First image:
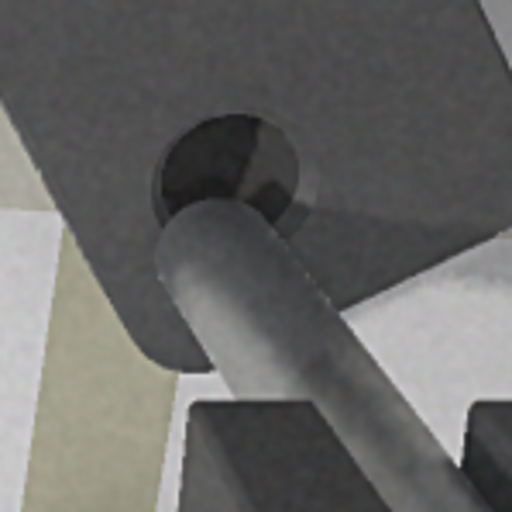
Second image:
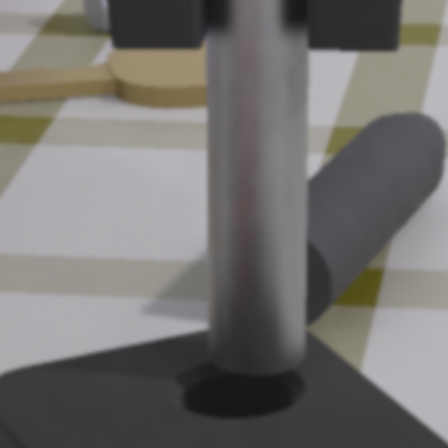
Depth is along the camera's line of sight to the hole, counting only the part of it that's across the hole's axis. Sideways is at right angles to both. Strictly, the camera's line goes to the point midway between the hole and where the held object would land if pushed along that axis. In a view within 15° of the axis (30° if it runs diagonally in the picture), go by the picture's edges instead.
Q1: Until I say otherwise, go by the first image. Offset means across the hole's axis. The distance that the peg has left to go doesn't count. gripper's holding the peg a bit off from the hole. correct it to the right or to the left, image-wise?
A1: to the right
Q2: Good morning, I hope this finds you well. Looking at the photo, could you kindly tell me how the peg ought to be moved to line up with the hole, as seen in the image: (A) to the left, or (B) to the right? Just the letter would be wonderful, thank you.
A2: B
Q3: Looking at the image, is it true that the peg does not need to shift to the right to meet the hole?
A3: No
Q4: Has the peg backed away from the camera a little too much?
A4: Yes
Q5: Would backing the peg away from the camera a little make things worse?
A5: Yes
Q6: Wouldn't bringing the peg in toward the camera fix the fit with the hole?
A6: Yes
